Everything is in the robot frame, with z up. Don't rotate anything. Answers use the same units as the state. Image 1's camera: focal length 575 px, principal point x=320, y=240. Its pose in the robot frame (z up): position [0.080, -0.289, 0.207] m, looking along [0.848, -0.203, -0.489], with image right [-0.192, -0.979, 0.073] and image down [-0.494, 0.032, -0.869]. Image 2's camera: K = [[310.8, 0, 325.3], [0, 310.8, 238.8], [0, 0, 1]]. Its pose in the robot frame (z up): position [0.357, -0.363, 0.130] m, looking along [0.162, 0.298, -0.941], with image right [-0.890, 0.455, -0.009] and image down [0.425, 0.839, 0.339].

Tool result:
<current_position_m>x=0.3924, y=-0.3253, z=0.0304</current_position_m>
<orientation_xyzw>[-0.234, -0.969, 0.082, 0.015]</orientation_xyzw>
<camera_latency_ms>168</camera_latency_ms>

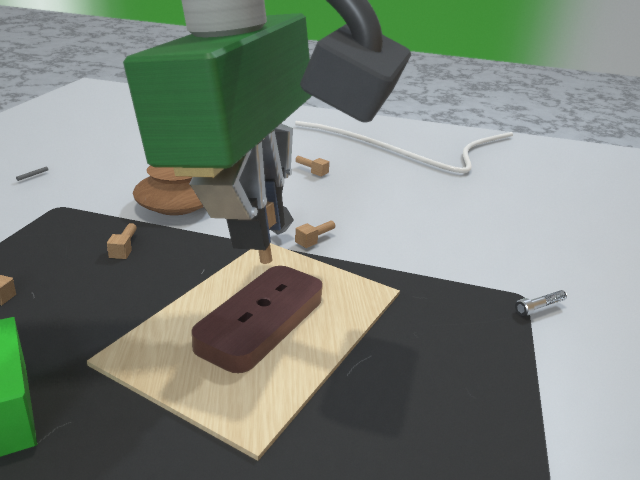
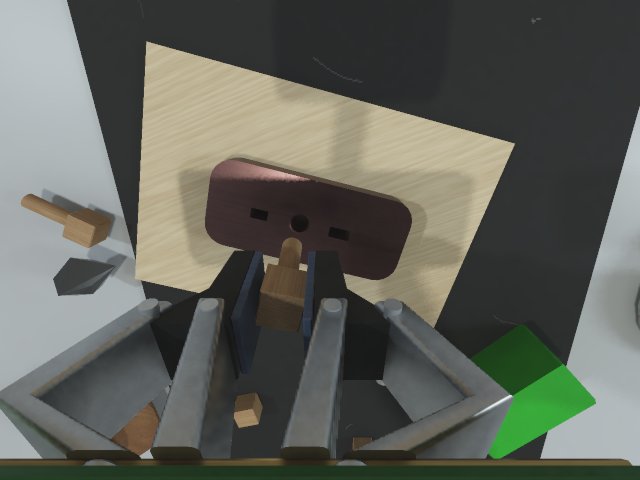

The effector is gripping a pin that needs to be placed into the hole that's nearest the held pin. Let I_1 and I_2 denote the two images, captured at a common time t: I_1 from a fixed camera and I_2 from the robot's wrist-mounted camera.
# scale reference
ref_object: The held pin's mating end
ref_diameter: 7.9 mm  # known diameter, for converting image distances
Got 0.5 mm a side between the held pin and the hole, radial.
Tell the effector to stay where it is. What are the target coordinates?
x=0.3924, y=-0.3253, z=0.0304
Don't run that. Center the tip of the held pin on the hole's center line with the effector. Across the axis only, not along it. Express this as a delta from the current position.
x=0.0003, y=0.0006, z=0.0000
